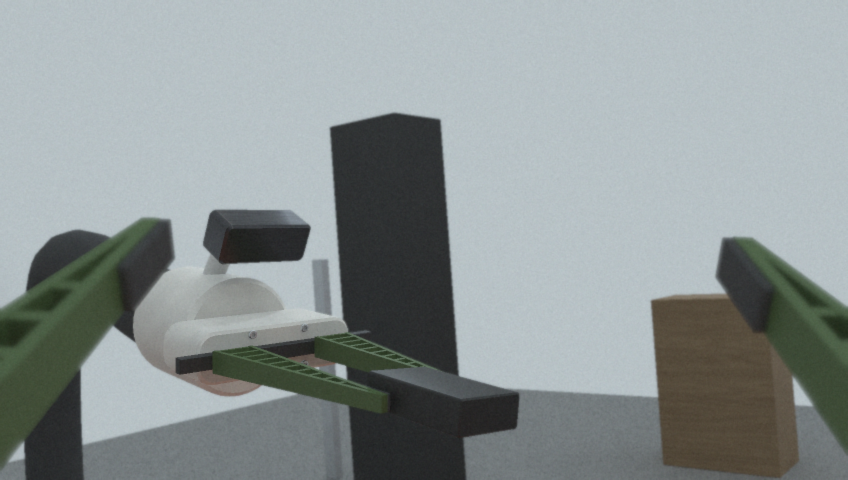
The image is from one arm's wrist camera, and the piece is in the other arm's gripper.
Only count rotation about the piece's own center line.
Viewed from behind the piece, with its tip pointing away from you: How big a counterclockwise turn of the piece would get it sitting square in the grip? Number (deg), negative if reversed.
-5

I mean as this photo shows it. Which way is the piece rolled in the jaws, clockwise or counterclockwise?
clockwise

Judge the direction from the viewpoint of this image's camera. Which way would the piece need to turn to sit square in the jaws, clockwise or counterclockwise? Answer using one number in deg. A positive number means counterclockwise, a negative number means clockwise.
5

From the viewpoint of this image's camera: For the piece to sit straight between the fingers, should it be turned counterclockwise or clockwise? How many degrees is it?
counterclockwise, 5 degrees

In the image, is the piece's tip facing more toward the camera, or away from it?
toward
